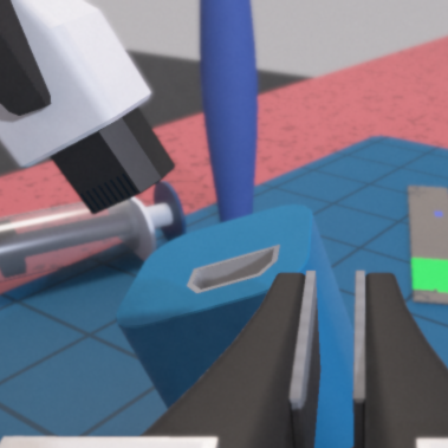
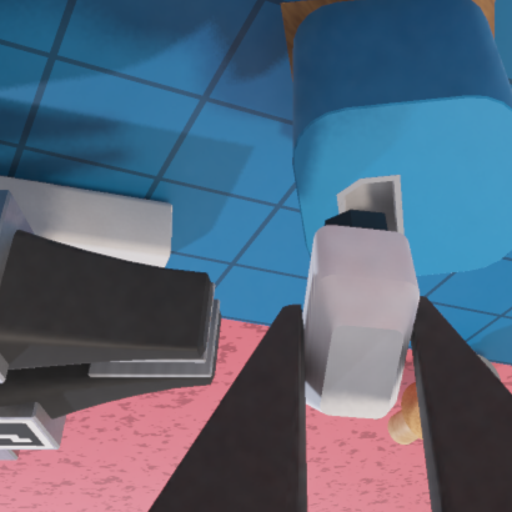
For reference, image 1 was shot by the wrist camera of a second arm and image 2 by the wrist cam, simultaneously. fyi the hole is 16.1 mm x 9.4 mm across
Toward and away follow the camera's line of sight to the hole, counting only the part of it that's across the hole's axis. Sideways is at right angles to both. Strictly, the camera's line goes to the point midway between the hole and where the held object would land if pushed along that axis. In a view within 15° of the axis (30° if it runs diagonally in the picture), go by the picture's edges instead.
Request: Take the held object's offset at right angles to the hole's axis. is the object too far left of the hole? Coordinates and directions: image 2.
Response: yes
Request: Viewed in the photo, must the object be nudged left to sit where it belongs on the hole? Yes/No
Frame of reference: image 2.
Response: No
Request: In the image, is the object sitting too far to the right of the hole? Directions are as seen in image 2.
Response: No
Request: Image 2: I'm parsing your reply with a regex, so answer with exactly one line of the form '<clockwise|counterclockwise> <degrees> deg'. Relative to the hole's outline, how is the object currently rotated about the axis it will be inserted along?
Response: clockwise 14 deg
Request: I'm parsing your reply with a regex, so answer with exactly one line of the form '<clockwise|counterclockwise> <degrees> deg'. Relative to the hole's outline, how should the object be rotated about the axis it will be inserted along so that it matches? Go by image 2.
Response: counterclockwise 14 deg
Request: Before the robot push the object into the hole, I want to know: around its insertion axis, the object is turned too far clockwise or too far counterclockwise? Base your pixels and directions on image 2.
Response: Too far clockwise
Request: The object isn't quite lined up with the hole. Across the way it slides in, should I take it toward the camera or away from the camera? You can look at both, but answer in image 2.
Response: away
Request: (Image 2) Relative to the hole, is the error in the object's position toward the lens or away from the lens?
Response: Toward the lens
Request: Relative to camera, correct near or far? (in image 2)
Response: Far
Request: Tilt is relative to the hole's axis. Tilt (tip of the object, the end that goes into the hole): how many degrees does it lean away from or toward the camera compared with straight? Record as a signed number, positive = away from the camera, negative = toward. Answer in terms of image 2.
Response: 9°
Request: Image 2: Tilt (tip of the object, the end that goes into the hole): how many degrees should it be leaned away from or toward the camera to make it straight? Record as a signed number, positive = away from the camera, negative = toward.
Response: -9°
